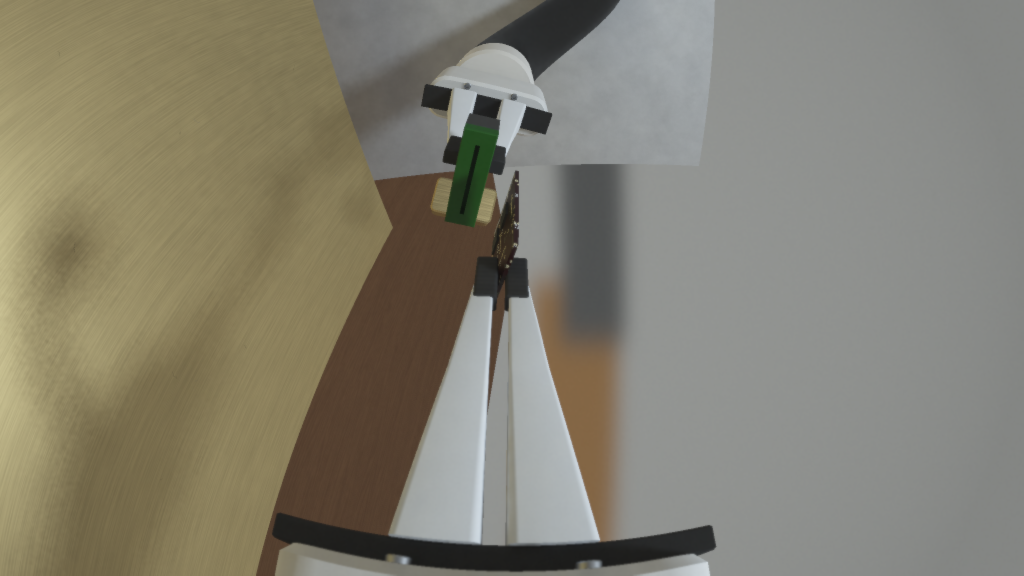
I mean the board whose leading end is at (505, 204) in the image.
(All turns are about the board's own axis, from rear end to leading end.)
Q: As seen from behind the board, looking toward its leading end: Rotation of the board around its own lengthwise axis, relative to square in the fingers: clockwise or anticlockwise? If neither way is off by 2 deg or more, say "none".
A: clockwise

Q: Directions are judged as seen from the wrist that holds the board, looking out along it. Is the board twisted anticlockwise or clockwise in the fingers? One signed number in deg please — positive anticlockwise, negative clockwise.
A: -13.2

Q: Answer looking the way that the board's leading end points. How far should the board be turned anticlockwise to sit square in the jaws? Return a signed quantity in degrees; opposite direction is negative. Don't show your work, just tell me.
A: 13.2
